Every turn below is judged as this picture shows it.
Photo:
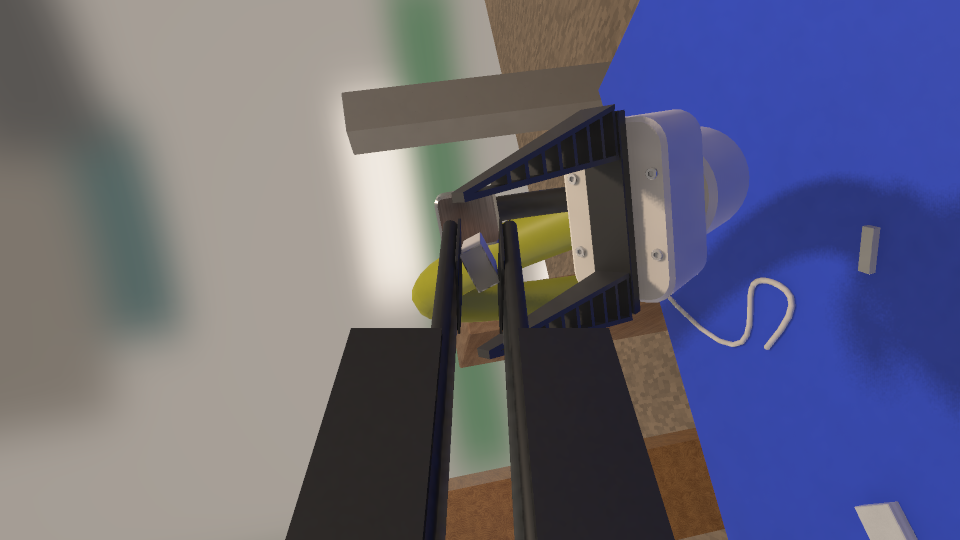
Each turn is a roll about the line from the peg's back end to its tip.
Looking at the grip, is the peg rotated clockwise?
No
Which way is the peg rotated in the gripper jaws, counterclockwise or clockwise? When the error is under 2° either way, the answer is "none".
Counterclockwise
